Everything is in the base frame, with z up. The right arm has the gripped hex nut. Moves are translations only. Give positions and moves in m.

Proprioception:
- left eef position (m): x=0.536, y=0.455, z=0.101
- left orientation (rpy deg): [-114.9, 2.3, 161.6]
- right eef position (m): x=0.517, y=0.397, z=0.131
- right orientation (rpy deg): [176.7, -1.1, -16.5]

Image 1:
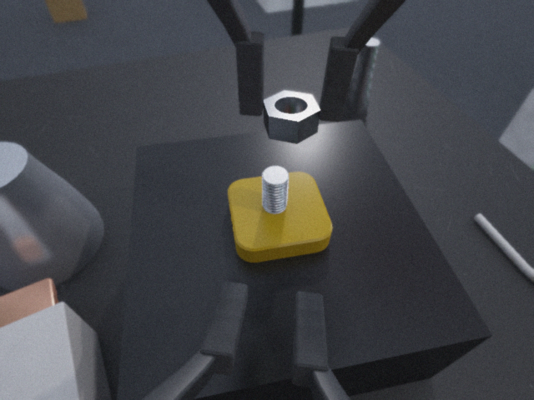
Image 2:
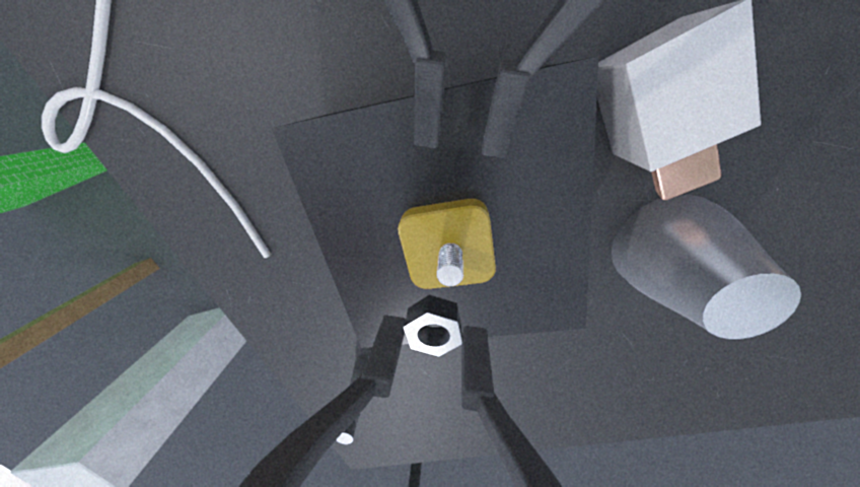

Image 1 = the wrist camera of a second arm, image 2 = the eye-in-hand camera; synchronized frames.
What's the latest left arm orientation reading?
[-114.9, 2.3, 161.6]
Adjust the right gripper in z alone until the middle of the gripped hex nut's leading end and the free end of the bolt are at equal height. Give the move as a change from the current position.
x=0.000, y=0.000, z=-0.023
